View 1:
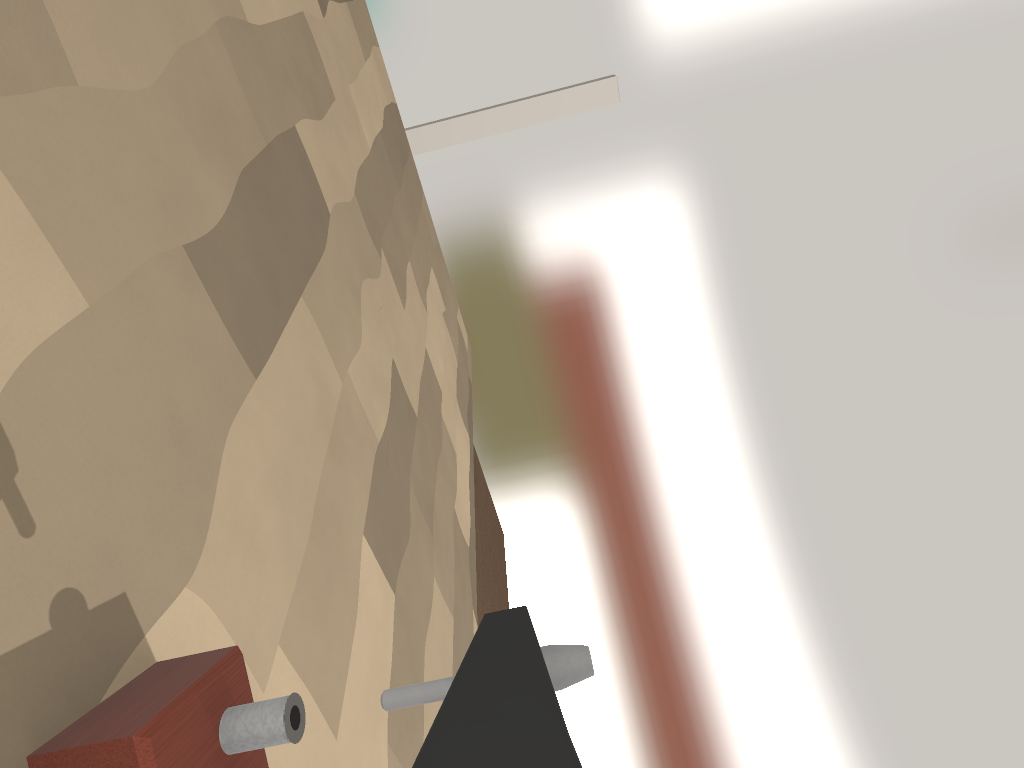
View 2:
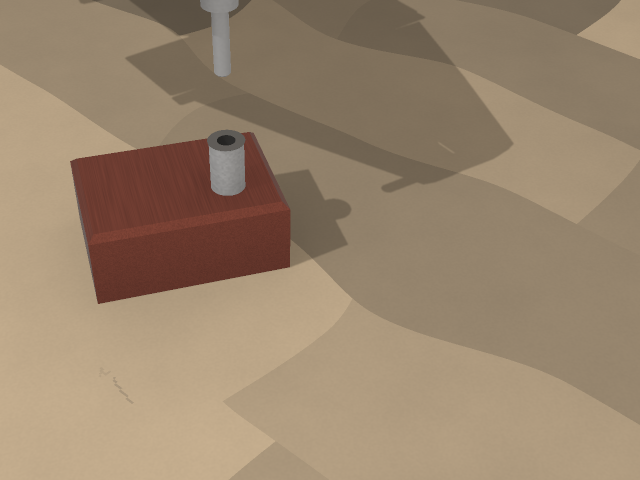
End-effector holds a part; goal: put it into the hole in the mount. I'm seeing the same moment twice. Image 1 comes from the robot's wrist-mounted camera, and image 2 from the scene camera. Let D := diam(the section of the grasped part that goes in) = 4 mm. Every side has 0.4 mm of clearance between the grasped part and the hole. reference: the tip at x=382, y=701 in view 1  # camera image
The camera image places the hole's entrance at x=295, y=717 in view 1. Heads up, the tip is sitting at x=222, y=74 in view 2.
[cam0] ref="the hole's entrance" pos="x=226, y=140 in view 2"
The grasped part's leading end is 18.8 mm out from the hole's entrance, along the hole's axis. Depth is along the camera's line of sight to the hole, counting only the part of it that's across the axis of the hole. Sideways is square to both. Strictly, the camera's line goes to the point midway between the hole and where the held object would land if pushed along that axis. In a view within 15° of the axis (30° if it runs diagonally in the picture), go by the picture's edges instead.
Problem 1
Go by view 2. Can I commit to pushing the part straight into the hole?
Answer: Yes. It's lined up and straight, so guide it straight in.
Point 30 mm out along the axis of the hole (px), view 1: x=435, y=689
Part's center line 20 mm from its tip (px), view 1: x=478, y=682
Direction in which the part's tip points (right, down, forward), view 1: [-0.97, 0.22, 0.07]
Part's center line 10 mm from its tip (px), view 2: x=220, y=36
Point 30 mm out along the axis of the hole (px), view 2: x=221, y=31
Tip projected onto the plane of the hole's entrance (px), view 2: x=225, y=140
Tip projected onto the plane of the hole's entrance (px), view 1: x=295, y=718
